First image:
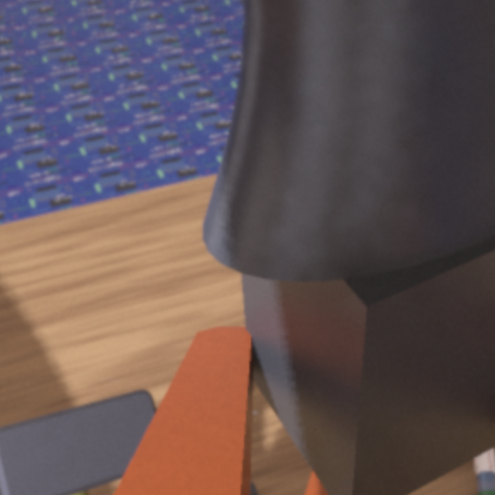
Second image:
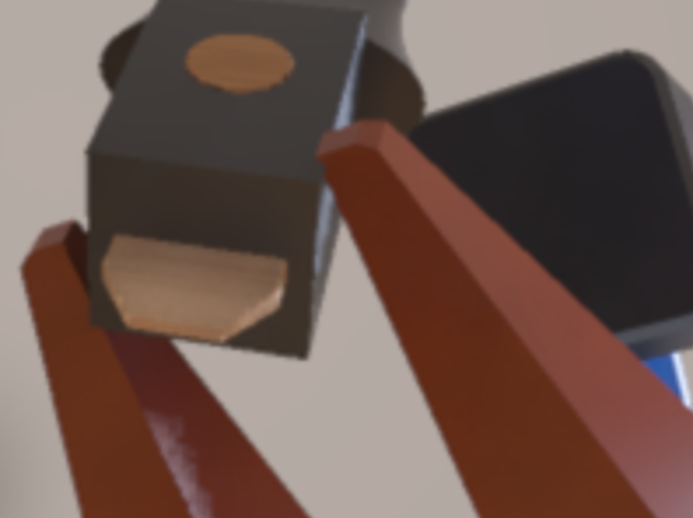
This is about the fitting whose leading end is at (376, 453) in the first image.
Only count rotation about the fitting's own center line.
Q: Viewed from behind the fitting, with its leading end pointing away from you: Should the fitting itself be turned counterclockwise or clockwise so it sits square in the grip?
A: Clockwise
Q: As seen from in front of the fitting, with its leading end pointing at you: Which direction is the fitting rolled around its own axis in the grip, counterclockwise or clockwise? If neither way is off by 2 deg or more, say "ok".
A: Clockwise
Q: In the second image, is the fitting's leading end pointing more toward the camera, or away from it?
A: Toward
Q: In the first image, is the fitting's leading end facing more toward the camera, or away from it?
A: Away
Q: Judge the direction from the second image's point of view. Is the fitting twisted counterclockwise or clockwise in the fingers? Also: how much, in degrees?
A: Clockwise, 30 deg
